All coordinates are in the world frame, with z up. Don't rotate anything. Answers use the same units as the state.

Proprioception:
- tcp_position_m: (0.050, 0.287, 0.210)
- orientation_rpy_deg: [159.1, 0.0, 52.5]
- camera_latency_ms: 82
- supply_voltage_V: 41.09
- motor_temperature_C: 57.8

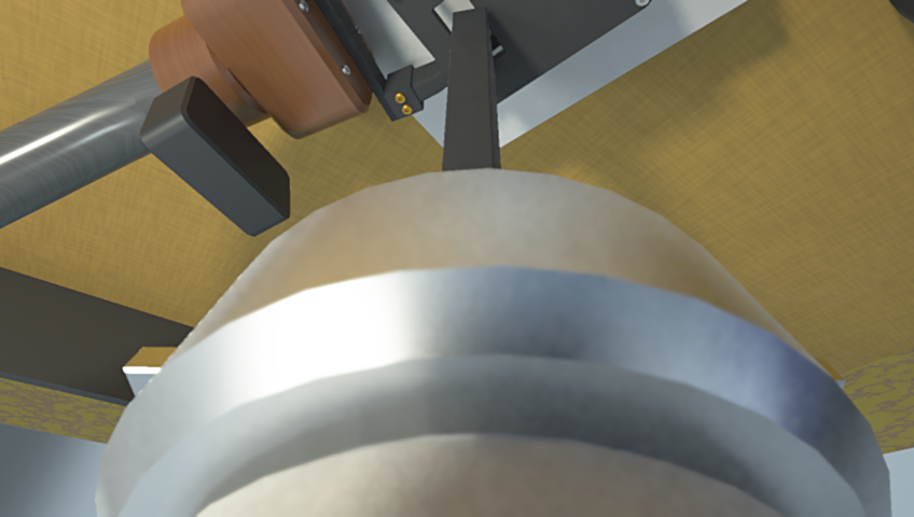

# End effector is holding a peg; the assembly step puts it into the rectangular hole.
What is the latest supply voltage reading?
41.09 V

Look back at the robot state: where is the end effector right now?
(0.050, 0.287, 0.210)

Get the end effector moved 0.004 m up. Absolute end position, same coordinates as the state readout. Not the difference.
(0.050, 0.287, 0.214)
